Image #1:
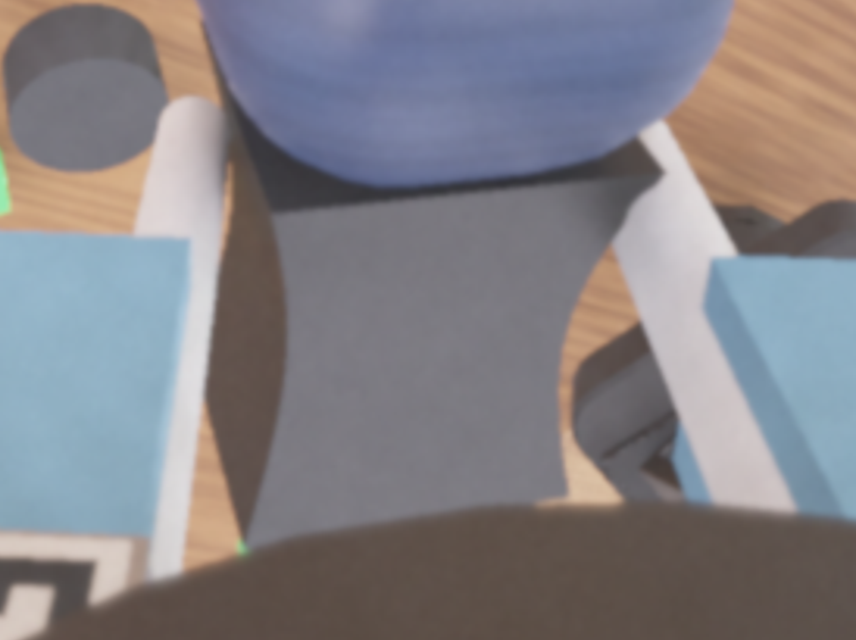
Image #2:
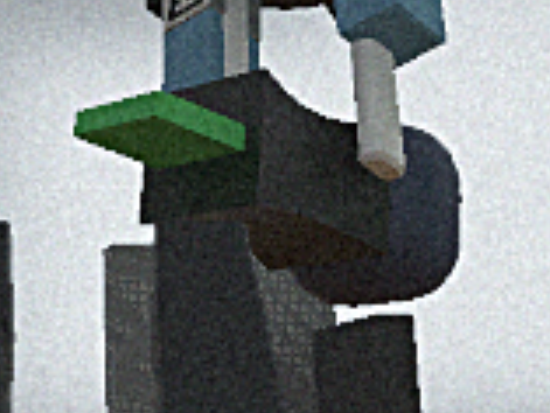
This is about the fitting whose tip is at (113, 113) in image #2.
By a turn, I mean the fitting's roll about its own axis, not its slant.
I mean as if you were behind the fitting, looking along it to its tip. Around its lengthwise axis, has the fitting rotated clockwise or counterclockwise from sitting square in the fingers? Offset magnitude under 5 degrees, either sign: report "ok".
Counterclockwise
